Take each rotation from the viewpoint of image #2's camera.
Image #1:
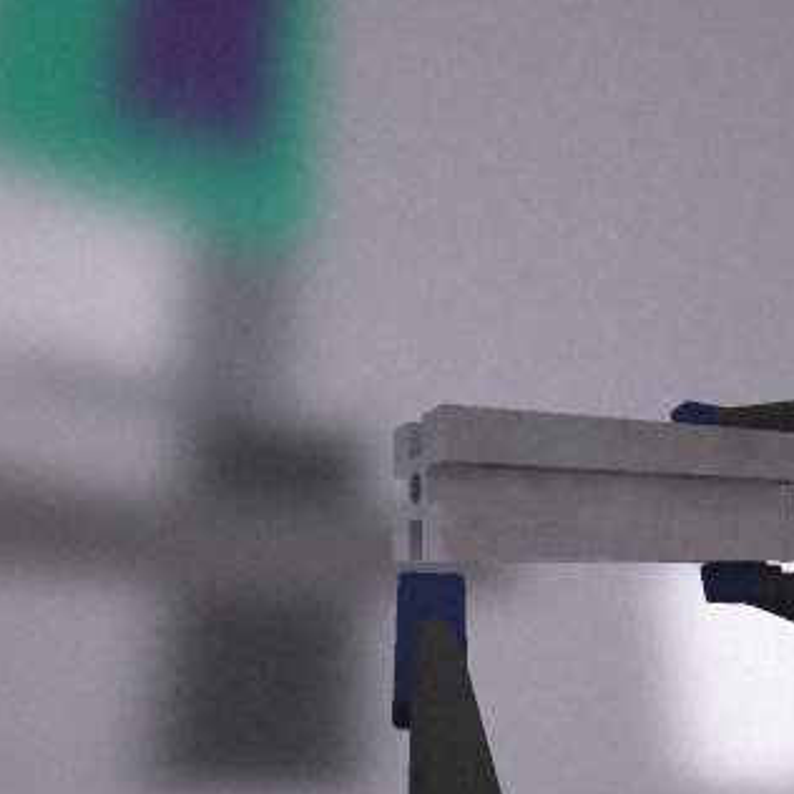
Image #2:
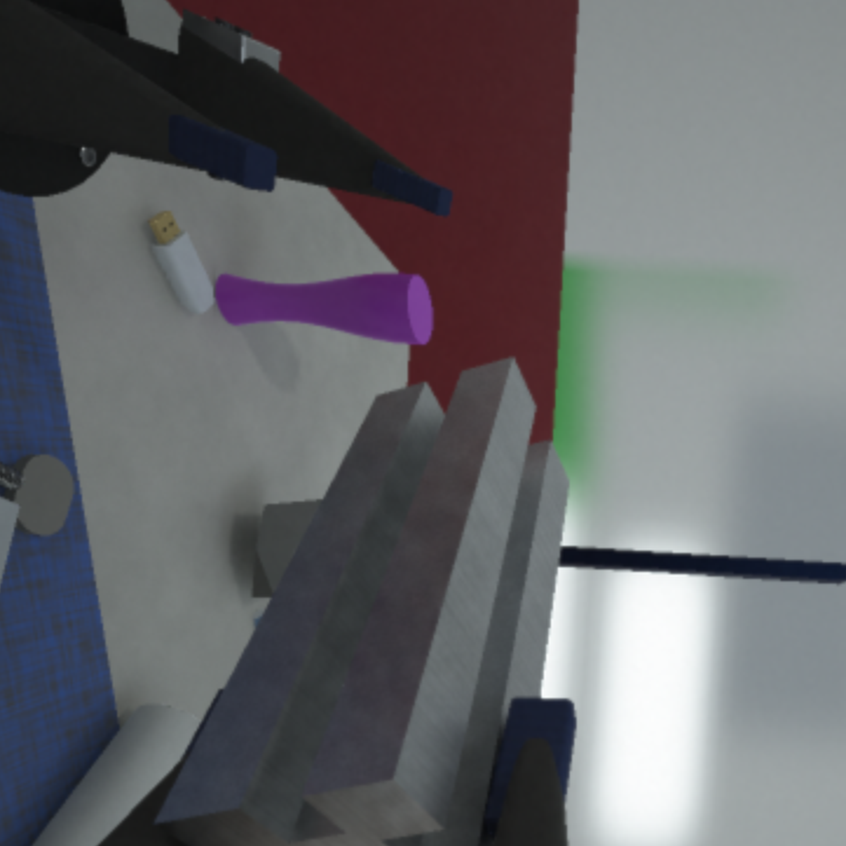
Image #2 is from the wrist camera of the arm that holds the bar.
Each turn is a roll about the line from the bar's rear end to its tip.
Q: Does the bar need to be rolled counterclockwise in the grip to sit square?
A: no
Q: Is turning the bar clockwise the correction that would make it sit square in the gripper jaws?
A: yes
